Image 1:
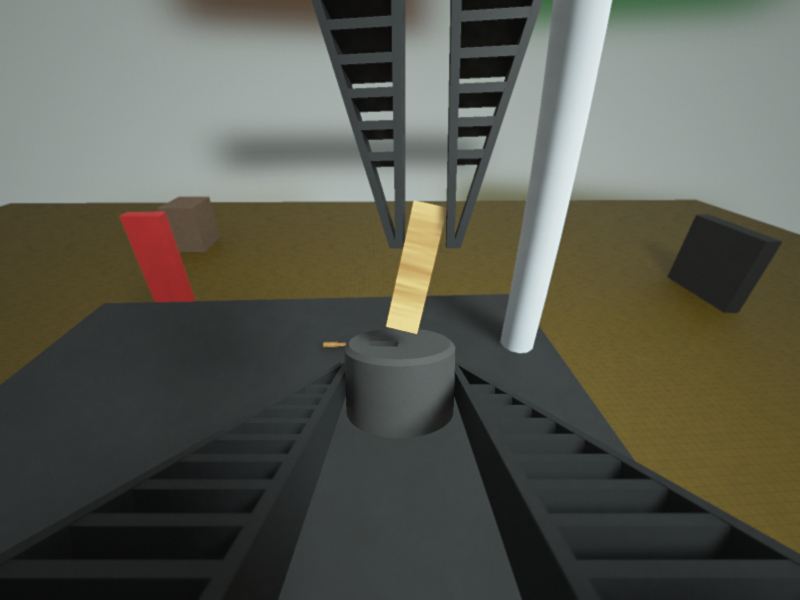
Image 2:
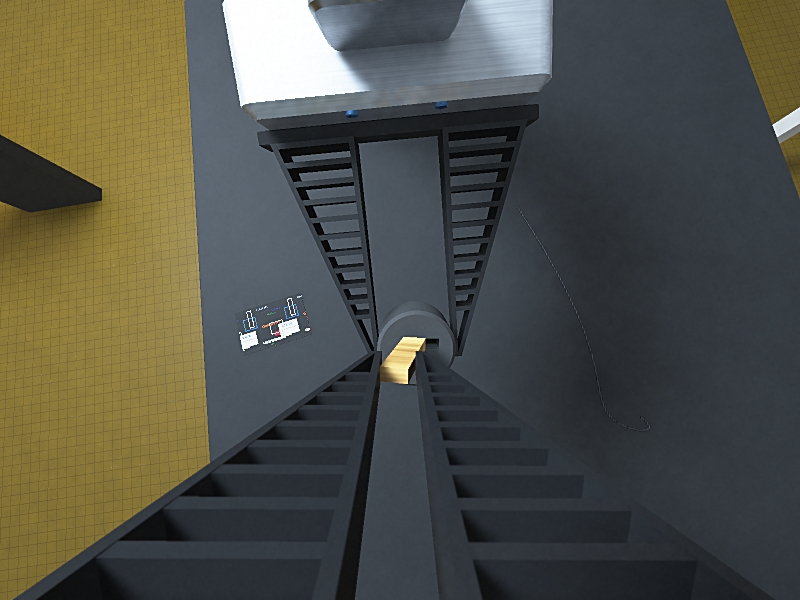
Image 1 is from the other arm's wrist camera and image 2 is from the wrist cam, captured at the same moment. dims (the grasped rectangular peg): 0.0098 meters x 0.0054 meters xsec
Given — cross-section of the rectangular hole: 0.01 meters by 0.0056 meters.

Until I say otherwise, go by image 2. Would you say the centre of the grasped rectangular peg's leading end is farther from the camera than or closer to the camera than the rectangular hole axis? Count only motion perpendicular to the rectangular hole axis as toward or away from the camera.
closer
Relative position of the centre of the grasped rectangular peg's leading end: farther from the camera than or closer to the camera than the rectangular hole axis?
closer
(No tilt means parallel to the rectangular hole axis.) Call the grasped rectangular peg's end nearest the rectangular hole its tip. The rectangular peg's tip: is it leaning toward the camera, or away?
away
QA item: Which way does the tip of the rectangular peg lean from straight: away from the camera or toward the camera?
The tip leans 4° away from the camera.
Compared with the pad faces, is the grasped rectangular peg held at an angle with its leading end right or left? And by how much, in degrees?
right, 13°
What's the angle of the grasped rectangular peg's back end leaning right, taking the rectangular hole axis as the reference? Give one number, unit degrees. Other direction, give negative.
-12
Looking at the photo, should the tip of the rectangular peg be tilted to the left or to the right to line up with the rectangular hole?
To the left.
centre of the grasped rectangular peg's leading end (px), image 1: [402, 327]
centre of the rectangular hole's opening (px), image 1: [383, 343]
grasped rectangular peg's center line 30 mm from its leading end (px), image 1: [424, 233]
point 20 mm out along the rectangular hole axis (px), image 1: [382, 283]
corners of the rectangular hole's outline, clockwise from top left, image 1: [369, 340], [398, 341], [397, 346], [366, 345]
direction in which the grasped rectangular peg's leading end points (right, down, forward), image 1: [-0.21, 0.95, 0.23]
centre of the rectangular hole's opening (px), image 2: [428, 344]
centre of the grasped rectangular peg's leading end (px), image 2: [414, 343]
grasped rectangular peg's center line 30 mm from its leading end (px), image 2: [399, 366]
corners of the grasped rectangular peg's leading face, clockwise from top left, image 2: [403, 336], [425, 338], [425, 350], [403, 348]
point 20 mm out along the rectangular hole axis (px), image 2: [432, 359]
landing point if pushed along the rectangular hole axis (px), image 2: [413, 339]
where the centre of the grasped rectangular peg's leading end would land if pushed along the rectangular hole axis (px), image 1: [402, 346]
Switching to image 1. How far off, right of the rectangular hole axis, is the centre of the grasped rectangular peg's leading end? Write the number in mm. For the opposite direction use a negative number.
6
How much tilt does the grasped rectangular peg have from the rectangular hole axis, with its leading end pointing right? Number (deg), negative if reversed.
-13
